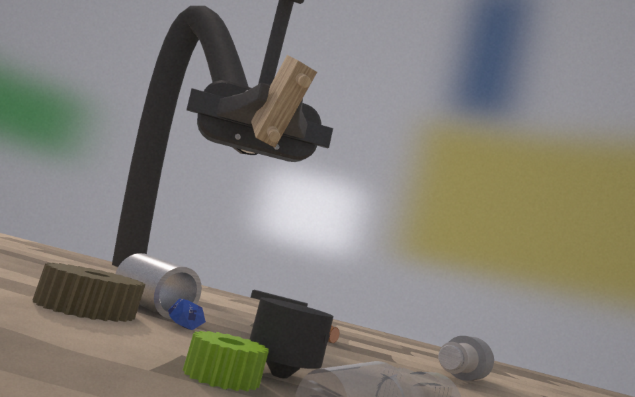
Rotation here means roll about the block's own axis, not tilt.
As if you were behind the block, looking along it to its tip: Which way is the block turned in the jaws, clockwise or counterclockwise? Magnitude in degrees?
counterclockwise, 13°
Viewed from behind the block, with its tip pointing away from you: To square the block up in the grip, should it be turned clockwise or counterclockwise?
clockwise
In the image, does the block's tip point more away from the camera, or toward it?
toward
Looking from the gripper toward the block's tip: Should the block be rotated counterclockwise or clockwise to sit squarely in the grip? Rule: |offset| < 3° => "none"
clockwise
